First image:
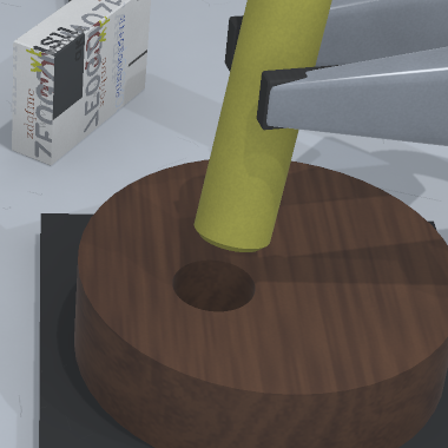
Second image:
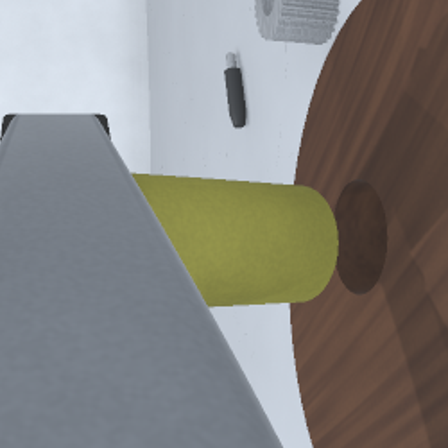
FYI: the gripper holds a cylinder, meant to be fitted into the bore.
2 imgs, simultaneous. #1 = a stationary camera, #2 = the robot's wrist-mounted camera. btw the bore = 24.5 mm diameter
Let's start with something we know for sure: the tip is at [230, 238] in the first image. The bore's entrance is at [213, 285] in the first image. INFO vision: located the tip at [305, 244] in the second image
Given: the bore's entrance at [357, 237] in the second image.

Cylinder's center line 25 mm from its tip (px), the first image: [250, 159]
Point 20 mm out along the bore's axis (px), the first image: [219, 230]
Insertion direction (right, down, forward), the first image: [-0.06, 0.80, 0.60]
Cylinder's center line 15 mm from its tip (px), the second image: [245, 243]
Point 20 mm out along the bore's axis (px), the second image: [273, 238]
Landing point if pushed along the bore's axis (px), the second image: [368, 242]
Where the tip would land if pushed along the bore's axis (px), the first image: [226, 279]

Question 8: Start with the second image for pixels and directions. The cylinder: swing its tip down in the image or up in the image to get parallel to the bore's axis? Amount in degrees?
1° up

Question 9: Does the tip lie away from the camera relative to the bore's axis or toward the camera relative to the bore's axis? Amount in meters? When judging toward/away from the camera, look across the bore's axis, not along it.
0.0047 m toward

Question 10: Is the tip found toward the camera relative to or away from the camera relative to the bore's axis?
Toward

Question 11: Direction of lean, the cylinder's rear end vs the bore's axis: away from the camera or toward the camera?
Toward

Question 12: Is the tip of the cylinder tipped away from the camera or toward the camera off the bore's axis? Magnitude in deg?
17° away

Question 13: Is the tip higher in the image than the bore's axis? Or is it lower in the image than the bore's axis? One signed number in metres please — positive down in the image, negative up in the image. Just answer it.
0.0013

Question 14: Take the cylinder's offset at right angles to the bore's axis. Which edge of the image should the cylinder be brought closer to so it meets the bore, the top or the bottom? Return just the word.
top

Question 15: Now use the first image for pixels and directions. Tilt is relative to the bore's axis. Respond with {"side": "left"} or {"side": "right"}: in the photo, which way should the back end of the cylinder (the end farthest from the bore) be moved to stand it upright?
{"side": "left"}

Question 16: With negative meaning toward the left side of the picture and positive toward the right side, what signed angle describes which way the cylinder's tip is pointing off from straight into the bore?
-7°
